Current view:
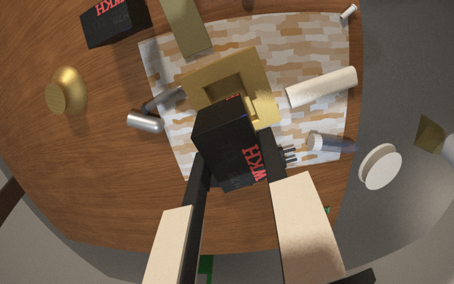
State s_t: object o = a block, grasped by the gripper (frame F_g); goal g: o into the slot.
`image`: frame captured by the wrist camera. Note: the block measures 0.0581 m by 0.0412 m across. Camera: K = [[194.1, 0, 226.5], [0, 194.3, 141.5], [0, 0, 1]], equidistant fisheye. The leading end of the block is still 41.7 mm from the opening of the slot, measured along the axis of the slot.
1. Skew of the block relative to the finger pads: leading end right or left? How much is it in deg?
Left, 4°
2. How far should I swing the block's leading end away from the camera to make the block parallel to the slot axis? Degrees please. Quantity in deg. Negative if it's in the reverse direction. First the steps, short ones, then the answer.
If it were straight, the block would be seen about 28° from end-on
It's seen about 26° from end-on
Its tail end leans 28 - 26 = 2° towards the camera, so its leading end points away from the camera
Final answer: -2
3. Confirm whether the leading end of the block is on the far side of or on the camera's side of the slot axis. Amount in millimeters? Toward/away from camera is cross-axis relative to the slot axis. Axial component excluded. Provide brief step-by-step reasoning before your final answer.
Leading end at (231, 127), slot at (231, 104)
Gap along the axis ≈ 41.7 mm
Pushed straight in, it lands at (231, 110)
Its miss has a component of 6.3 px away from the camera
Scale that way ≈ 0.81 px/mm
Offset = 6.3 / 0.81 = 7.8 mm
Final answer: Far side, 7.8 mm
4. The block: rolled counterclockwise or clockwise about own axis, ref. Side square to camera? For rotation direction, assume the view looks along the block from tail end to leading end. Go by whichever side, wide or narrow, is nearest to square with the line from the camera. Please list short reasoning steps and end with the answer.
Across its leading end, its midline runs from (211, 135) to (250, 119)
Square to the camera, that would run from (209, 130) to (252, 125)
So it's rolled about 17° counterclockwise
Final answer: Counterclockwise
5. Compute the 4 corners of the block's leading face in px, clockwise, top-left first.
(198, 110), (239, 92), (260, 143), (223, 158)
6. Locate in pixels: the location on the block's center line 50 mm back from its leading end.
(234, 158)
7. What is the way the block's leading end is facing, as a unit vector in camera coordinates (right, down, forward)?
[-0.03, -0.51, 0.86]
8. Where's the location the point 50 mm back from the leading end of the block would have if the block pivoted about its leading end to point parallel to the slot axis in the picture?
(230, 159)
